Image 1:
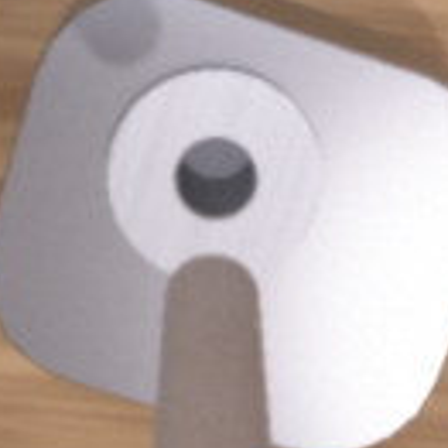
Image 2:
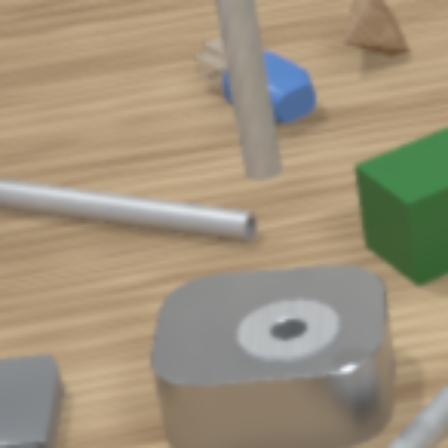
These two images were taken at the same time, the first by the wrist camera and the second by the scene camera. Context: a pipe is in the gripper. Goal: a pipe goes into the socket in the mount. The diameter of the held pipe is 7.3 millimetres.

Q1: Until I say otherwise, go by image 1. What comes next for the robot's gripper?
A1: It's lined up and straight, so push it straight in.
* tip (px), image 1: (212, 300)
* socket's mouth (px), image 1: (215, 179)
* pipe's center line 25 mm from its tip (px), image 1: (212, 419)
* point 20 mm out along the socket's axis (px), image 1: (214, 235)
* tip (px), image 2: (263, 170)
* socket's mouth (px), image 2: (288, 328)
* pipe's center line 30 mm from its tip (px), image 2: (241, 37)
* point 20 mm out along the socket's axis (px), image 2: (275, 247)
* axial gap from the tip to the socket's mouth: 38.3 mm
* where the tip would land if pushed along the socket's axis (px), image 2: (288, 328)
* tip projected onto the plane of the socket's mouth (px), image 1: (214, 180)

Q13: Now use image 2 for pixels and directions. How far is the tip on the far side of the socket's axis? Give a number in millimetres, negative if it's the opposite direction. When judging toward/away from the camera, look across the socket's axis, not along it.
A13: 0.1
